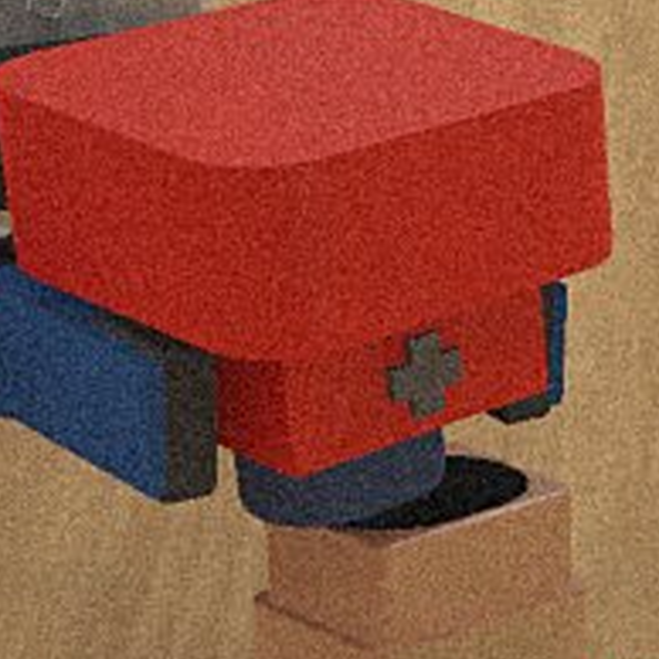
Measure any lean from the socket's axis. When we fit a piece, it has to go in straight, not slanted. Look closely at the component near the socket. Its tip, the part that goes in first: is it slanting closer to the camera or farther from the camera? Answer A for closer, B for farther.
B
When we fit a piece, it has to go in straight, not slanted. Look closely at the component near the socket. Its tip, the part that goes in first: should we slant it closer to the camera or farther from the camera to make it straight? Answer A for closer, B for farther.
A
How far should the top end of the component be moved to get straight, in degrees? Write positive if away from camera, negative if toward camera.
+3°
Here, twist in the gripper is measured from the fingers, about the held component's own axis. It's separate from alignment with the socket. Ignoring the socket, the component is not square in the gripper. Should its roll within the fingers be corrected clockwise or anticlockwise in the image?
Clockwise
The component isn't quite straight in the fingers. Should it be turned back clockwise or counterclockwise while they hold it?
It should be turned back clockwise, 3 degrees.
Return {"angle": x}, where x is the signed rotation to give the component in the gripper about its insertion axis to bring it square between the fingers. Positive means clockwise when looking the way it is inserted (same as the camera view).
{"angle": 3}
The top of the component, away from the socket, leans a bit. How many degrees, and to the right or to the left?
3° to the left
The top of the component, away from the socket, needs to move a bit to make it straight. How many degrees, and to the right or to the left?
3° to the right
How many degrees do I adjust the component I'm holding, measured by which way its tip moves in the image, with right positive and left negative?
-3°
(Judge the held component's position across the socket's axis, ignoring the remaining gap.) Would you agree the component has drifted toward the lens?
Yes
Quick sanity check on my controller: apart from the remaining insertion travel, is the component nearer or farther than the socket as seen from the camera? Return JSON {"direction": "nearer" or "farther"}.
{"direction": "nearer"}
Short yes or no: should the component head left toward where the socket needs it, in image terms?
No
